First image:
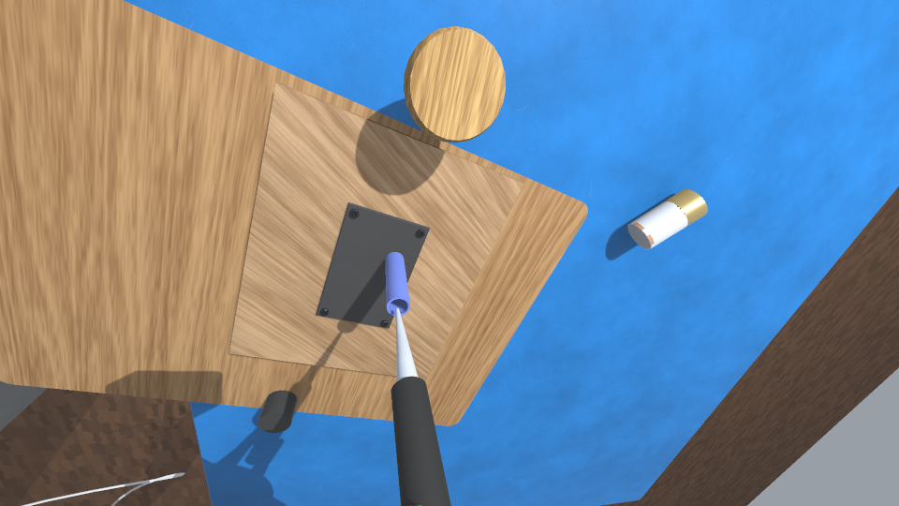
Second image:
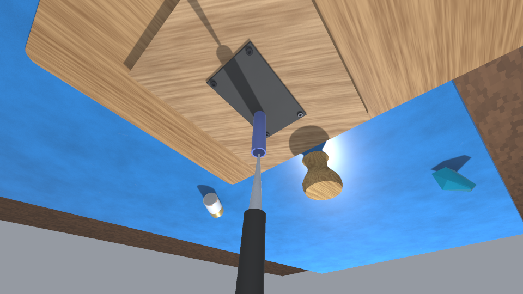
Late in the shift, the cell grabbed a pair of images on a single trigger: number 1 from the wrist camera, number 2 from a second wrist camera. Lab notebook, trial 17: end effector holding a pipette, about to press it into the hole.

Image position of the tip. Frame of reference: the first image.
[397, 309]
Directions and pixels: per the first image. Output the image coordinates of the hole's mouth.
[398, 306]
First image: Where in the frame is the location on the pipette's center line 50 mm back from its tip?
[407, 380]
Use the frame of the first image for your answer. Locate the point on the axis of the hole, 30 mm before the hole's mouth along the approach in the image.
[401, 343]
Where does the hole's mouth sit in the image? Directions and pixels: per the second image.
[258, 152]
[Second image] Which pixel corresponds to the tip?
[259, 154]
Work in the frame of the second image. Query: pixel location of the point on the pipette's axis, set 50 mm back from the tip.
[255, 207]
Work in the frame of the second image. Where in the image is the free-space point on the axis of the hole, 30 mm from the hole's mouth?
[257, 180]
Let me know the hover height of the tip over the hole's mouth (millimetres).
2.4 mm
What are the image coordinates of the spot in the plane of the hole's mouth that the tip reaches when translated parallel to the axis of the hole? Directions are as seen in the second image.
[259, 152]
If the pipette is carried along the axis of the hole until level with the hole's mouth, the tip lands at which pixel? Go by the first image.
[397, 306]
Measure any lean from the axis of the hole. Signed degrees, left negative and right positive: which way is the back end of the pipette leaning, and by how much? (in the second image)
-2°
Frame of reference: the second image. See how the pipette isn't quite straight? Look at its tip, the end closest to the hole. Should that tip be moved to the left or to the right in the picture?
Left
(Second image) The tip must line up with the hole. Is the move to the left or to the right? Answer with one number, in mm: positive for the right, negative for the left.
-0.4
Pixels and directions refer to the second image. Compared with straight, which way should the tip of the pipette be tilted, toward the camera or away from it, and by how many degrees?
Away from the camera, 2°
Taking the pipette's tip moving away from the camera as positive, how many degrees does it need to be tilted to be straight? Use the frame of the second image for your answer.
2°
